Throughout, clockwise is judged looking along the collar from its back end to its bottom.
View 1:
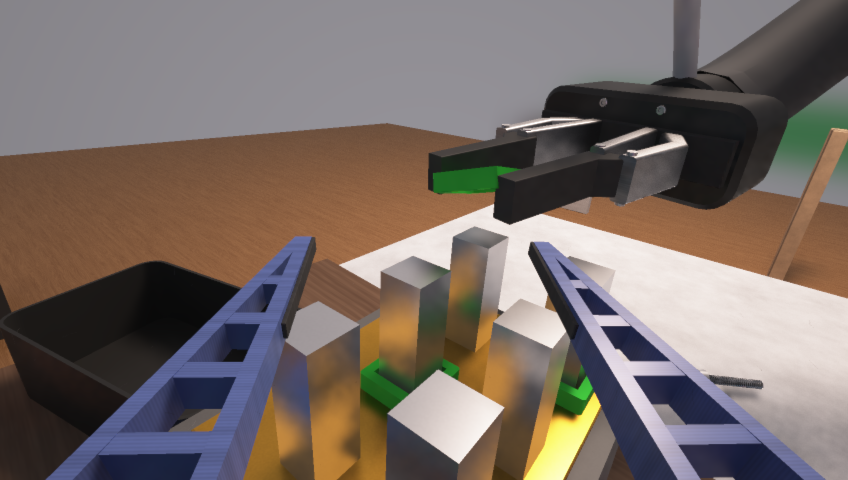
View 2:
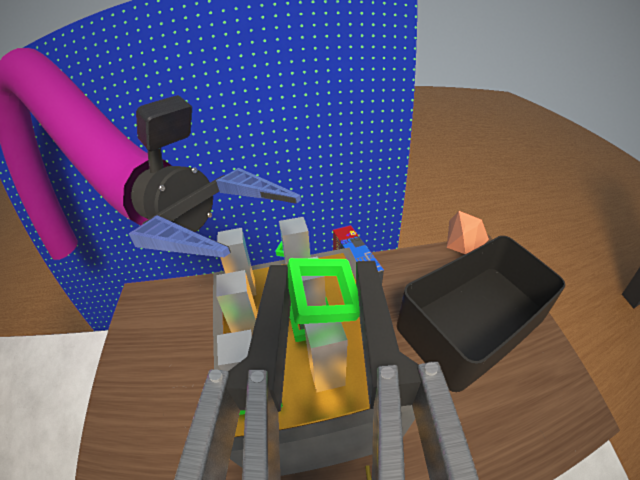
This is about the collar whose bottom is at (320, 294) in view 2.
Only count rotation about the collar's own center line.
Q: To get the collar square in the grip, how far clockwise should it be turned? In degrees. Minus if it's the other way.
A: 11
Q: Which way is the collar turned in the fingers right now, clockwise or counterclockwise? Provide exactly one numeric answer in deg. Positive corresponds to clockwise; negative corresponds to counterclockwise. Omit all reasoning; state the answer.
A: -11
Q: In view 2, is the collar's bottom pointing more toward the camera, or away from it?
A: Away
